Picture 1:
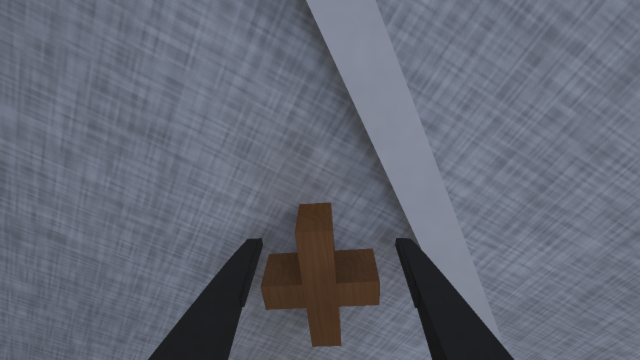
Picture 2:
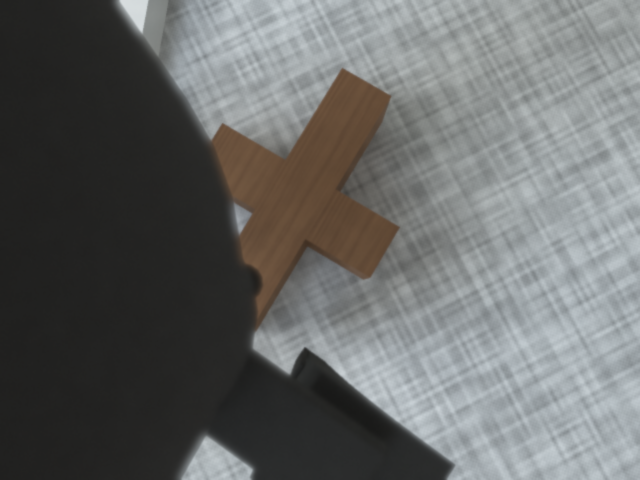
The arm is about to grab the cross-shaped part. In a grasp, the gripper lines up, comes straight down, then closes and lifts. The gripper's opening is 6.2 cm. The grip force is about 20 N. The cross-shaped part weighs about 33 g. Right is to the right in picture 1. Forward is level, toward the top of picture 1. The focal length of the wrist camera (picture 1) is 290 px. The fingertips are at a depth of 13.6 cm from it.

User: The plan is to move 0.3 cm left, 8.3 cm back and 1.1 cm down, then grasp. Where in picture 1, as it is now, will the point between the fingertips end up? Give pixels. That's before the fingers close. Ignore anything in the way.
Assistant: (321, 335)

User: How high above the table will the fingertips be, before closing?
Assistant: 1.4 cm

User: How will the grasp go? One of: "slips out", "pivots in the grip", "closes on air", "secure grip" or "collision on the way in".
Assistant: closes on air
